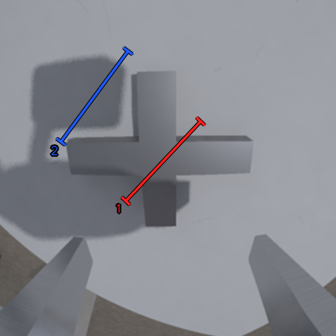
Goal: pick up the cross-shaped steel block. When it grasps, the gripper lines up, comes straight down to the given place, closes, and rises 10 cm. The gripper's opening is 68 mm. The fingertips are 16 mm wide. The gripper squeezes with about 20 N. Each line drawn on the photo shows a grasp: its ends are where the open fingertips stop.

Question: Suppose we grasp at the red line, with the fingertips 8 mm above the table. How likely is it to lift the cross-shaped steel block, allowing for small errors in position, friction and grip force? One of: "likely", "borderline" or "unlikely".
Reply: likely
